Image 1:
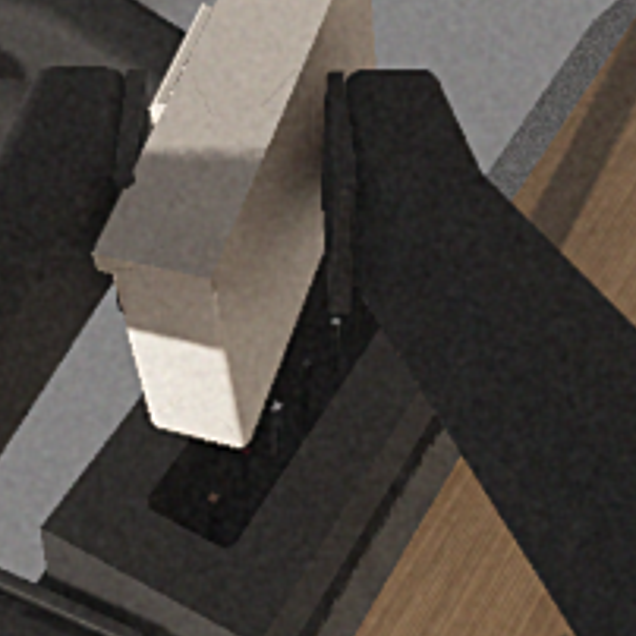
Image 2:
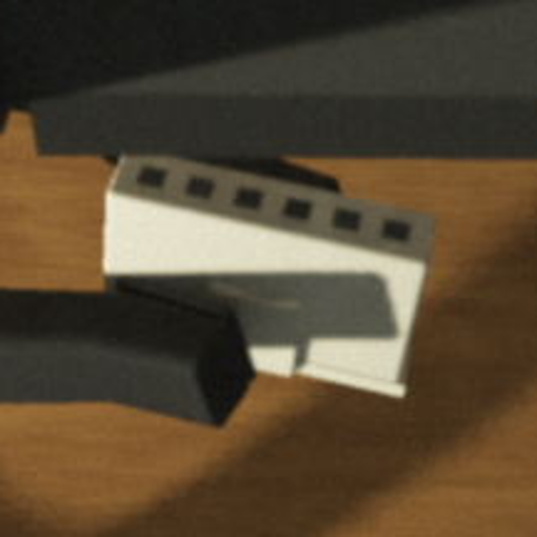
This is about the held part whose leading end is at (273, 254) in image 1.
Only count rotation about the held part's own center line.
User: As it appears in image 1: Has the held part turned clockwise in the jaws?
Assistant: yes
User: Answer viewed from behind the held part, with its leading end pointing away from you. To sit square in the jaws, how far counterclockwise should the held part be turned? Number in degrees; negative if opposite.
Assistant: 19
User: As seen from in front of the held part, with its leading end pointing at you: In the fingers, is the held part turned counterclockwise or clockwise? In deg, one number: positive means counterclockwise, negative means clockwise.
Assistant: 19
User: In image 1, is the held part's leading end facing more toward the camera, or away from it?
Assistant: away
